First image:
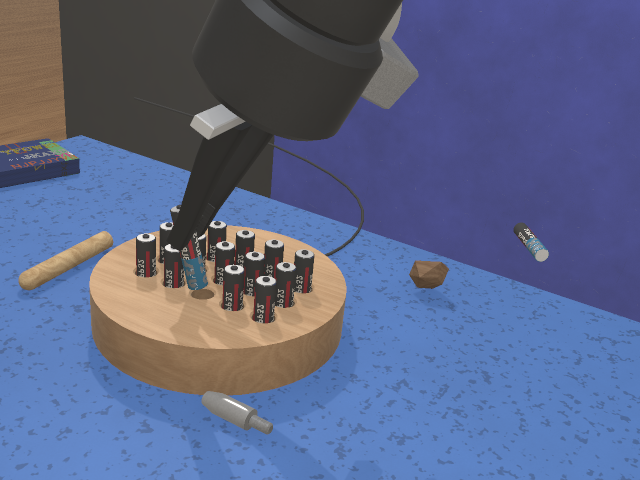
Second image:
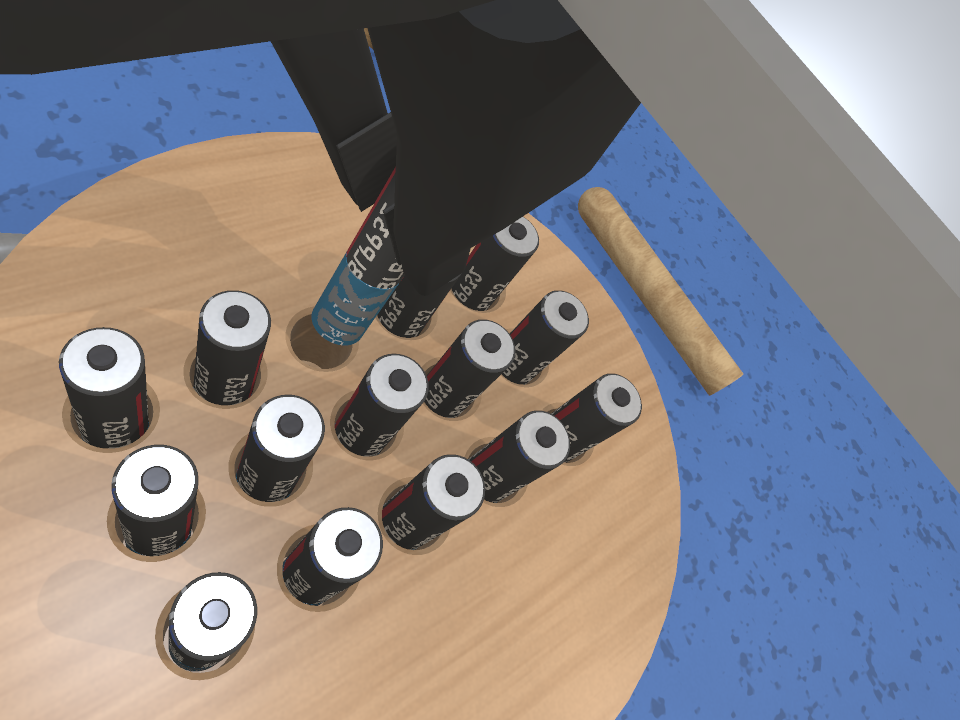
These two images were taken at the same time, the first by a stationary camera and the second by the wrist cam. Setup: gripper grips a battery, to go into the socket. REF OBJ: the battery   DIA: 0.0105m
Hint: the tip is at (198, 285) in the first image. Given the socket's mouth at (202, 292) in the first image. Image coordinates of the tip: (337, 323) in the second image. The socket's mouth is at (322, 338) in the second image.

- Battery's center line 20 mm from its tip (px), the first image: (190, 251)
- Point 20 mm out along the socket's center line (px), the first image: (203, 258)
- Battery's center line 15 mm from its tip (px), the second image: (368, 274)
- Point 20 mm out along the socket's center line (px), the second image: (345, 286)
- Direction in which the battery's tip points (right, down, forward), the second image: [-0.50, 0.55, 0.67]
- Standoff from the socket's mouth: 3.4 mm
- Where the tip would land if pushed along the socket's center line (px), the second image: (333, 331)
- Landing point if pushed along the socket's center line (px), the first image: (198, 291)
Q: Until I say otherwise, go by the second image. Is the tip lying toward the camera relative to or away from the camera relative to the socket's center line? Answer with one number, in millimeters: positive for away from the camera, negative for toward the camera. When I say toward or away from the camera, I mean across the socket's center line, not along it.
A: 2.3
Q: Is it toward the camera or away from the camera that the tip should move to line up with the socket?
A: Toward
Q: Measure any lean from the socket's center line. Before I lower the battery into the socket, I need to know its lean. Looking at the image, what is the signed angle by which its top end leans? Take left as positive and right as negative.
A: -5°
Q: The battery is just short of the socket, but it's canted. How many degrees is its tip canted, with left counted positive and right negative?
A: +5°
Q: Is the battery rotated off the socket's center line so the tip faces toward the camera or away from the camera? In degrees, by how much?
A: 12° toward
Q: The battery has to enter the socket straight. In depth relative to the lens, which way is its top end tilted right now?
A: Away from the lens
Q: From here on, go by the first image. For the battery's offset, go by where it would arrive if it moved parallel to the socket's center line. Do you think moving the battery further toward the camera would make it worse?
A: No
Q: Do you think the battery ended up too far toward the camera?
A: No
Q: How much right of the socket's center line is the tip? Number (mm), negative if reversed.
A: -2.4
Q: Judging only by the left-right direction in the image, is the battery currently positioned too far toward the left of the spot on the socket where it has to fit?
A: Yes
